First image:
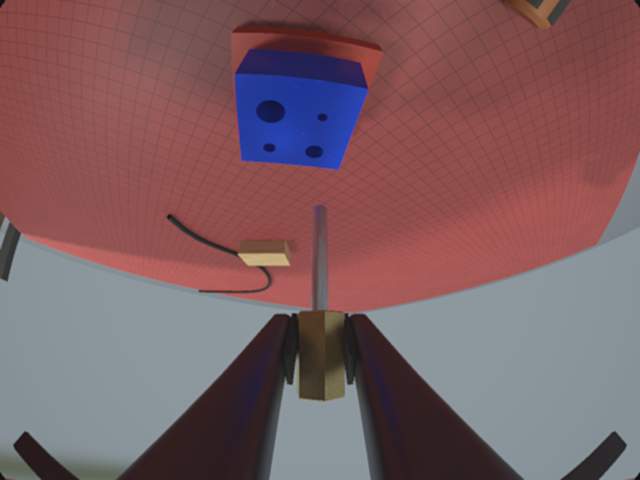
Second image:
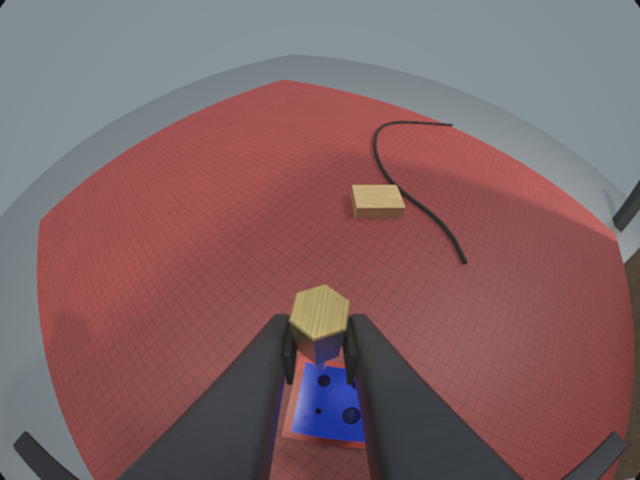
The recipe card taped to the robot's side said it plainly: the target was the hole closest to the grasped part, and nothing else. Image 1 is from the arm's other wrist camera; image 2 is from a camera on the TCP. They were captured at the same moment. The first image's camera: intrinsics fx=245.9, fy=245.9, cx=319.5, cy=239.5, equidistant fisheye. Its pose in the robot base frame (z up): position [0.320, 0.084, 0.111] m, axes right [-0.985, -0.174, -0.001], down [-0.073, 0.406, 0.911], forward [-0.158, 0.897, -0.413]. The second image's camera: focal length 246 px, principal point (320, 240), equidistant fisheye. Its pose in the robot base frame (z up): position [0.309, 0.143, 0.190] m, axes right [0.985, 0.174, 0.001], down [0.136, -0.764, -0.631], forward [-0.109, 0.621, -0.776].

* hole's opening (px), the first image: (314, 152)
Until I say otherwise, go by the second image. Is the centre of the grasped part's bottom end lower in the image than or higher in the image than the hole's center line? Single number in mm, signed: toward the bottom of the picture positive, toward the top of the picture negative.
-5.5
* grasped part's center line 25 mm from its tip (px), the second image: (320, 353)
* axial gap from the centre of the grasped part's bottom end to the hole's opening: 25.5 mm
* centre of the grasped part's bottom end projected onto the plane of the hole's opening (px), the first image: (320, 160)
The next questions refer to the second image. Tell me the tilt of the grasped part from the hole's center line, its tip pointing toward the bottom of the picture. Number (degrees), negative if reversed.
2
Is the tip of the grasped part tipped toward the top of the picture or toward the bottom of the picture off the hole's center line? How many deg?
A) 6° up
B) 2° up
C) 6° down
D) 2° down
D
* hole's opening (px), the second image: (324, 380)
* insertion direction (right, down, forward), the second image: [0.00, 0.63, 0.78]
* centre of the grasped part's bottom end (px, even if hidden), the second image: (320, 365)
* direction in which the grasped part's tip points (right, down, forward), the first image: [0.00, -0.93, 0.38]
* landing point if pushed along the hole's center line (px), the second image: (319, 372)
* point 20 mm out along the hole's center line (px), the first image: (313, 188)
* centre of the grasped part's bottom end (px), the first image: (319, 207)
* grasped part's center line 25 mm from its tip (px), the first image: (319, 268)
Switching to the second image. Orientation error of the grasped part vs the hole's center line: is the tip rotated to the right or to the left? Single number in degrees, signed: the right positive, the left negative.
0
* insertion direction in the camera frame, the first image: [0.00, -0.91, 0.41]
